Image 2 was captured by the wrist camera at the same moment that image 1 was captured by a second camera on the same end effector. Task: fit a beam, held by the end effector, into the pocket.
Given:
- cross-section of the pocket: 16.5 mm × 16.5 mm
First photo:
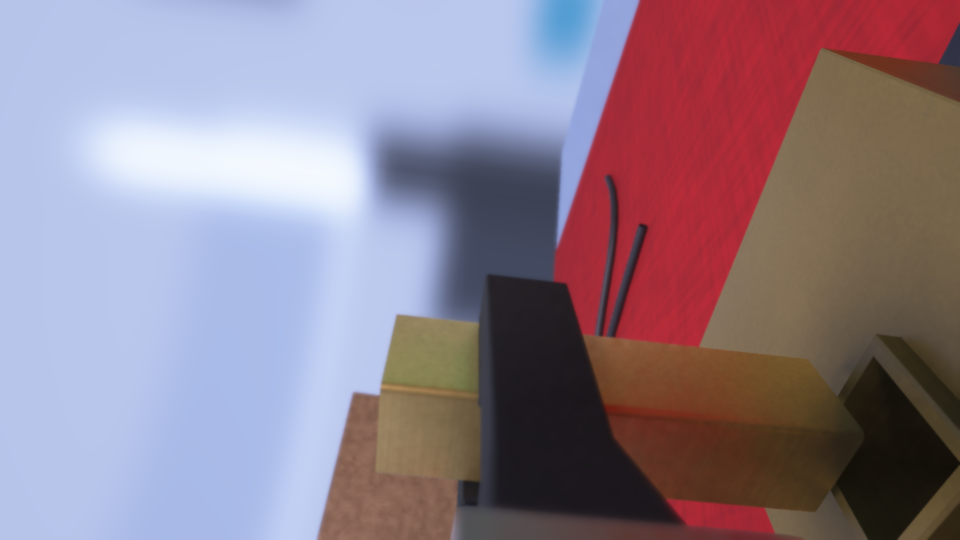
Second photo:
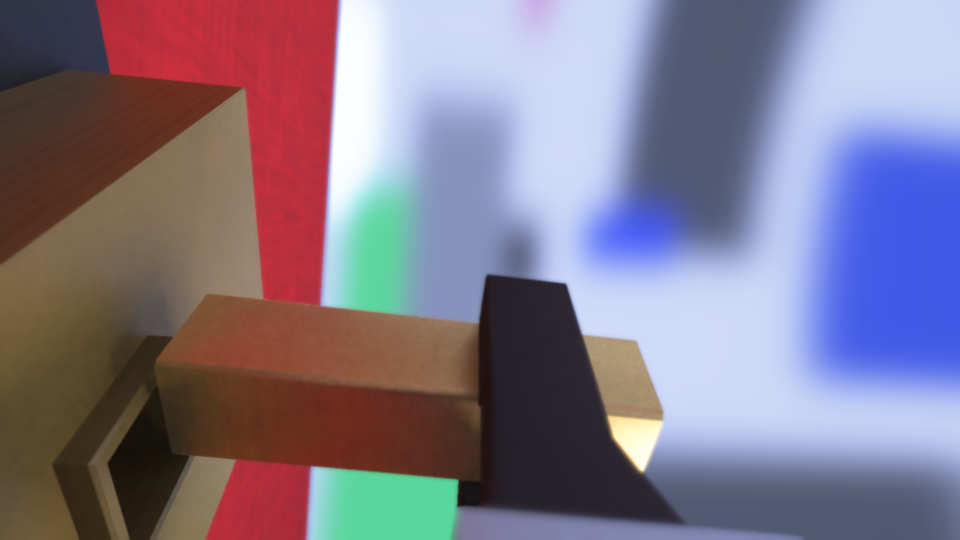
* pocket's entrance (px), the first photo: x=876, y=454
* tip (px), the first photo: x=808, y=433
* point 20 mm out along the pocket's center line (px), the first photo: x=708, y=431
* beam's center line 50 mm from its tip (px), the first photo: x=445, y=396
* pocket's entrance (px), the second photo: x=156, y=457
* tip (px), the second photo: x=192, y=370
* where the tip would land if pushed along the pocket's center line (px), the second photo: x=177, y=370
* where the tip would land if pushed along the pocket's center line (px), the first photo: x=821, y=434
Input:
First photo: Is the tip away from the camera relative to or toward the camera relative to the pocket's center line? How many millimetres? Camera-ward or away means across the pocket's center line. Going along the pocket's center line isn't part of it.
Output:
away, 10.5 mm
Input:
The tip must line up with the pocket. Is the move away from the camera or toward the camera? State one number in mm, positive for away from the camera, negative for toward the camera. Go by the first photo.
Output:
-10.5
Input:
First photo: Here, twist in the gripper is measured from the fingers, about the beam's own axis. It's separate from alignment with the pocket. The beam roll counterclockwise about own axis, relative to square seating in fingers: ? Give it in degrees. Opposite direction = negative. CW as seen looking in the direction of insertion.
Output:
0
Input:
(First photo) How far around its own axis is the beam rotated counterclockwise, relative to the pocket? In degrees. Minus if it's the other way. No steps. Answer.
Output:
+1
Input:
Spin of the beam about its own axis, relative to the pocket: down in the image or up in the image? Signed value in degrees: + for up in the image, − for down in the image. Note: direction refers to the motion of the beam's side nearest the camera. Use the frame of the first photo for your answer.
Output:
+1
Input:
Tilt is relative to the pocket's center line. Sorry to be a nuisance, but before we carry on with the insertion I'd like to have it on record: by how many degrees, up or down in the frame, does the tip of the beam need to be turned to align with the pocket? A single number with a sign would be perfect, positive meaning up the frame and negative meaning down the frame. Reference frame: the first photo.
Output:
-2°
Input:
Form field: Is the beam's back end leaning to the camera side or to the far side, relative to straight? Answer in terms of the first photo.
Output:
The back end leans 3° to the camera side.
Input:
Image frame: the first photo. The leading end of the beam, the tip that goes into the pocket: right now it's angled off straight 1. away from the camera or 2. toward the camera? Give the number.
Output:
1
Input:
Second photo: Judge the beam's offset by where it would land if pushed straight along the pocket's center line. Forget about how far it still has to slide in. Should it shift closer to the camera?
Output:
Yes
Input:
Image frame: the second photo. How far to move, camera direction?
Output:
1.9 mm toward the camera.
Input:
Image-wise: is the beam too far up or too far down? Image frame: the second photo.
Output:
Too far up
